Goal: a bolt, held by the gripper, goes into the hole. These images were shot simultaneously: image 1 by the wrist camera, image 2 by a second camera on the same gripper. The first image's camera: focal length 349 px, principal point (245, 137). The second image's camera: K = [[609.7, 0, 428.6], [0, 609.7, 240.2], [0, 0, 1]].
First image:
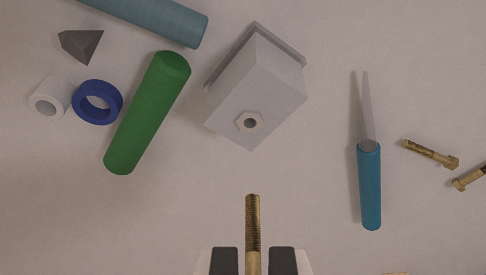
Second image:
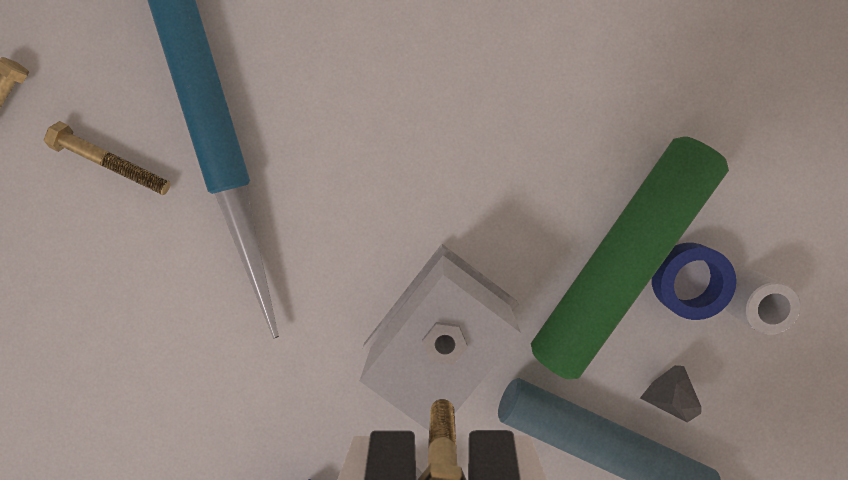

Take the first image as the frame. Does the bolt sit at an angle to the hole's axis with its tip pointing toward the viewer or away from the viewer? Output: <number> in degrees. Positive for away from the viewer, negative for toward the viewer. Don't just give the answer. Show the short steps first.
If it were straight, the bolt would be seen about 51° from end-on
It's seen about 57° from end-on
Its back end leans 57 - 51 = 6° away from the viewer, so its tip points toward the viewer
Answer: -6

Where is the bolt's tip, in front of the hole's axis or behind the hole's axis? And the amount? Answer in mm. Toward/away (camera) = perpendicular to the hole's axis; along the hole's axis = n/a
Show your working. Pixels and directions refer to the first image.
The first image: tip at (252, 196), hole at (250, 123)
The second image: tip at (442, 410), hole at (444, 344)
Let g be the gap along the axis, d the offset away from the first image's camera, and s the offset to the right in the first image
s ≈ 0.8 mm
In the first image it looks 24.8 mm out along the axis: 0.64 g + 0.77 d = 24.8
In the second image it looks 13.2 mm out along the axis: 0.33 g - 0.94 d - 0.02 s = 13.2
Solving: g = 39.1 mm, d = -0.3 mm
Answer: 0.3 mm in front
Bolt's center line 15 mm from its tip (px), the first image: (252, 238)
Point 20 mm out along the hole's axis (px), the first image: (250, 156)
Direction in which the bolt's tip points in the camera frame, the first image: [0.01, -0.74, 0.67]
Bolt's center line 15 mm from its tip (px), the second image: (442, 439)
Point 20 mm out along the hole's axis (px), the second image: (445, 373)
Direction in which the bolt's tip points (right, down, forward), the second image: [0.02, -0.07, 1.00]
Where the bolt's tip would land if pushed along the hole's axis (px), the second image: (441, 345)
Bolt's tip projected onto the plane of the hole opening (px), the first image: (252, 122)
